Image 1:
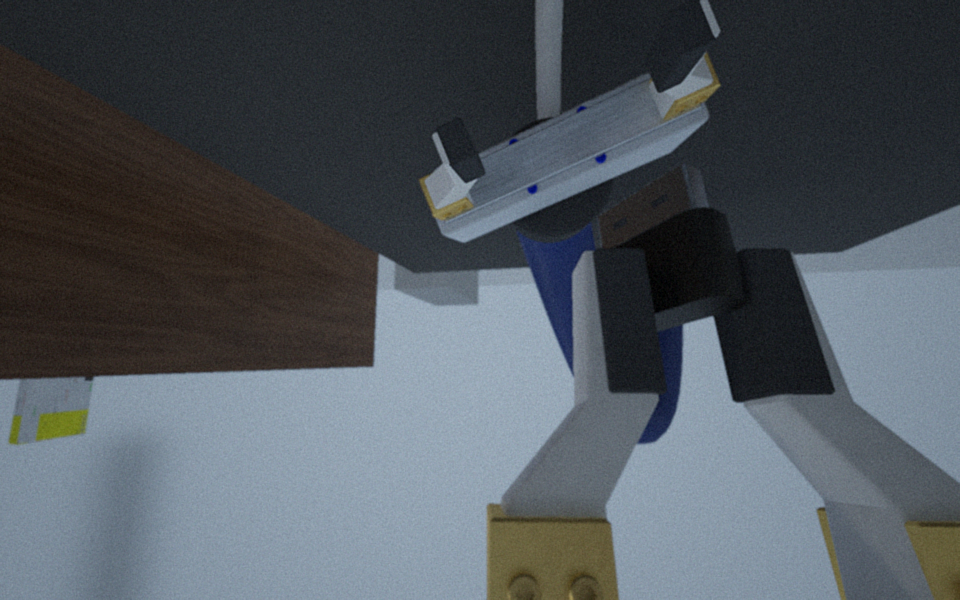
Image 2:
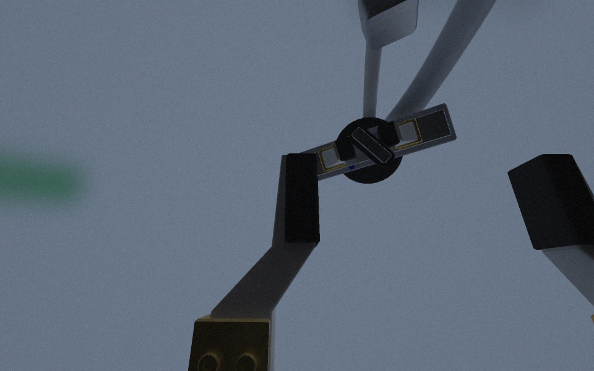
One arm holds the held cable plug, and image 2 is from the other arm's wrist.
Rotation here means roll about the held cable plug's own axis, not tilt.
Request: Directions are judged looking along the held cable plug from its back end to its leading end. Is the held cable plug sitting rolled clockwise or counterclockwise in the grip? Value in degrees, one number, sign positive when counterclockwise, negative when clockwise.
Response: -31
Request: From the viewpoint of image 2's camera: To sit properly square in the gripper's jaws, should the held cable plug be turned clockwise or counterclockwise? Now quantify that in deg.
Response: clockwise, 31 degrees
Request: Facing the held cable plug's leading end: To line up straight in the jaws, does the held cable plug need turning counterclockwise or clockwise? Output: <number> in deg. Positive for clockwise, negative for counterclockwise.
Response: 31
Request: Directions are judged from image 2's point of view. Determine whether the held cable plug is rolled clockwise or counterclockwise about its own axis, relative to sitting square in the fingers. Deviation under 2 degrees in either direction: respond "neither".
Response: counterclockwise
